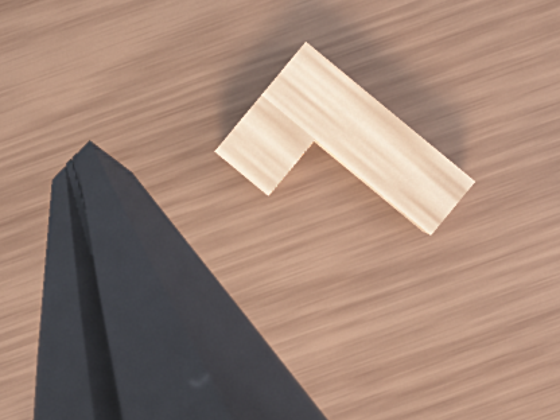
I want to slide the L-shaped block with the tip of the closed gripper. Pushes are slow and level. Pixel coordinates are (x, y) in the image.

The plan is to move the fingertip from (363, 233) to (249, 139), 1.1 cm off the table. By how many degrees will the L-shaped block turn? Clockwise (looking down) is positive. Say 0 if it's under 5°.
22

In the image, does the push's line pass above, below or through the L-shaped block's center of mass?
Below it
